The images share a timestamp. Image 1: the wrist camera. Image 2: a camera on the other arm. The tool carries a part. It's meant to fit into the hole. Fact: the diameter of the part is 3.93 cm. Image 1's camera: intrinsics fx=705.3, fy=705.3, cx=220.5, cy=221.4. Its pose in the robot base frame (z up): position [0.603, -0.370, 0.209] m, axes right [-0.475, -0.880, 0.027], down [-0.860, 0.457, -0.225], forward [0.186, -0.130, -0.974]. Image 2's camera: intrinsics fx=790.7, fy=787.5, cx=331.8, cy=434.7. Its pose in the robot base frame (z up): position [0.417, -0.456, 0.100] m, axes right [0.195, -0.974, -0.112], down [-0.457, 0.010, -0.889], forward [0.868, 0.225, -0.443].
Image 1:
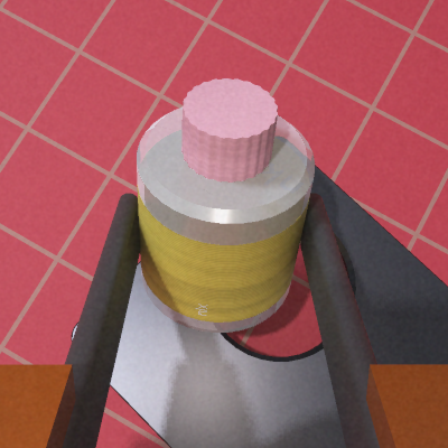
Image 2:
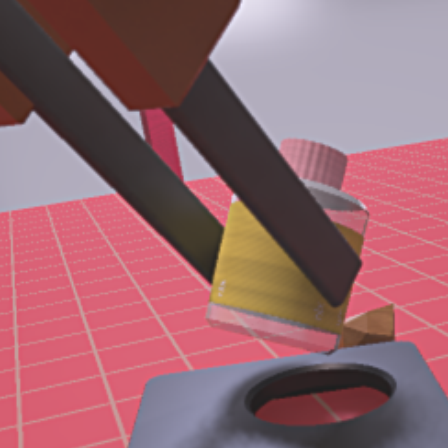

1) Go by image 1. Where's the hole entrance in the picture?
[279, 283]

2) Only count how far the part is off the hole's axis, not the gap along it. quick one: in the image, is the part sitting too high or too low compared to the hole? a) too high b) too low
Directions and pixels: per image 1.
a

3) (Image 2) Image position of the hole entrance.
[320, 391]

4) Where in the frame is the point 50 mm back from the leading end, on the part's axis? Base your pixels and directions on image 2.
[310, 170]

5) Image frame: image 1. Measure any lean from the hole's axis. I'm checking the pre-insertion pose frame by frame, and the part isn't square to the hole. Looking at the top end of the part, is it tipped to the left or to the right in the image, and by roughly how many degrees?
To the right, about 2°

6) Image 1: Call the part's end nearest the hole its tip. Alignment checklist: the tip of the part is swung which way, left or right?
left

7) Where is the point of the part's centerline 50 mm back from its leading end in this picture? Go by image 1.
[228, 128]

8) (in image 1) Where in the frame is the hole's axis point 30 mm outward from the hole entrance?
[292, 265]

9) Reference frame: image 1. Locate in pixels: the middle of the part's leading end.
[216, 274]

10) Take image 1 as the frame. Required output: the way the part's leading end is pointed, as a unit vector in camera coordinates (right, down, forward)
[-0.06, 0.67, 0.74]

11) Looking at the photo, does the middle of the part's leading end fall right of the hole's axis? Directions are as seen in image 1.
no

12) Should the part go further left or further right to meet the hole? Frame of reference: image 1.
right

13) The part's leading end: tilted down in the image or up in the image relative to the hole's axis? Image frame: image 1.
down

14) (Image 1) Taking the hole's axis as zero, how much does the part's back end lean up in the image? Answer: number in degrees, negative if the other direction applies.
29

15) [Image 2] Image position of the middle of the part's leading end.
[270, 341]

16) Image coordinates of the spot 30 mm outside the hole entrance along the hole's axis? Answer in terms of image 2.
[306, 288]

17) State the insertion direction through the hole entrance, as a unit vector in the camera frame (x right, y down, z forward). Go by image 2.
[0.11, 0.89, 0.44]

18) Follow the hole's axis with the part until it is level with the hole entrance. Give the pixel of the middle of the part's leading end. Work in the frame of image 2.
[276, 380]

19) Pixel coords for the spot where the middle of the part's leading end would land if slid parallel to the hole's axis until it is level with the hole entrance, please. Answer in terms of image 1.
[215, 280]

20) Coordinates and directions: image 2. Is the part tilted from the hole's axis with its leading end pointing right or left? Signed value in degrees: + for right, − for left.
-22

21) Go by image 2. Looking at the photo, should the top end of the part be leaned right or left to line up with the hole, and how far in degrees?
Left, 22°
